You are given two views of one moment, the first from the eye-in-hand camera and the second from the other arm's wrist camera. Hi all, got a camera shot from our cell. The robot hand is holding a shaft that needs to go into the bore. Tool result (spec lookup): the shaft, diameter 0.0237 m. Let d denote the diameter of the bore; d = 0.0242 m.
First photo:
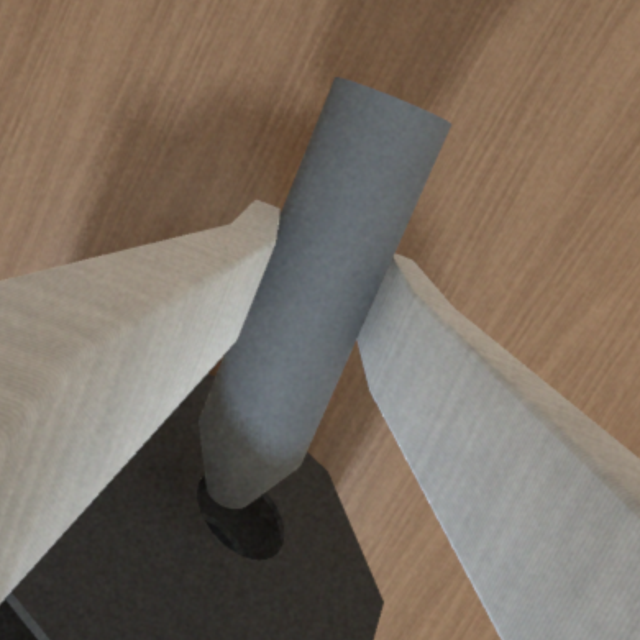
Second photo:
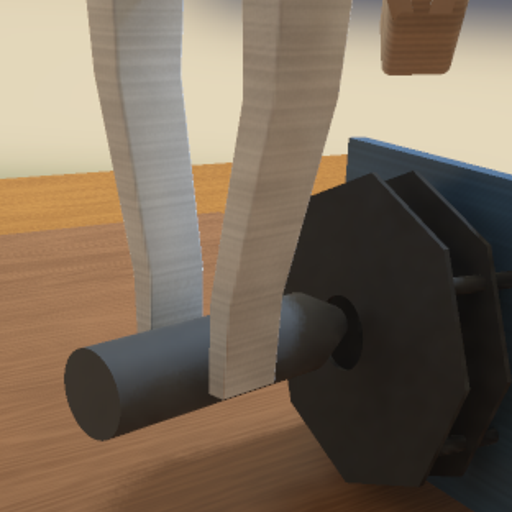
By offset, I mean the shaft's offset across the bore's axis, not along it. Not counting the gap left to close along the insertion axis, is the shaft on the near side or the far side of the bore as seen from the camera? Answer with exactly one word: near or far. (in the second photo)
near
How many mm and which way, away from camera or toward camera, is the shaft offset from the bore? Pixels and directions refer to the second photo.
9.7 mm toward the camera.
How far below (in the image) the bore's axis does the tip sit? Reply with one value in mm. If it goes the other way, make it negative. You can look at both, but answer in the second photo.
-3.5
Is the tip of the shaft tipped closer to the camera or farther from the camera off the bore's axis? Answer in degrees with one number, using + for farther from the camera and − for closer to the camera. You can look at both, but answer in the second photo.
12
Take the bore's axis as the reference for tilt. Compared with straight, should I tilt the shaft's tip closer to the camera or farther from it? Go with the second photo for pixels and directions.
Closer to the camera.
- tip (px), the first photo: x=229, y=490
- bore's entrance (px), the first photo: x=241, y=510
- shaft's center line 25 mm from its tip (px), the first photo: x=270, y=391
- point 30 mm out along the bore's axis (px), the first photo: x=316, y=416
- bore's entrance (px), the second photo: x=340, y=333
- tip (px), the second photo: x=335, y=322
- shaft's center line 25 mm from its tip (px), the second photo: x=276, y=339
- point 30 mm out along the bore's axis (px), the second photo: x=258, y=344
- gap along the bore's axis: 8.0 mm
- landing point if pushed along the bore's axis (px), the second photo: x=356, y=319
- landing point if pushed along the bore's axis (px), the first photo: x=208, y=516
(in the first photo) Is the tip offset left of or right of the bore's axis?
left
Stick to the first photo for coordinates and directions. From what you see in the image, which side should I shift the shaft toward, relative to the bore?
The right
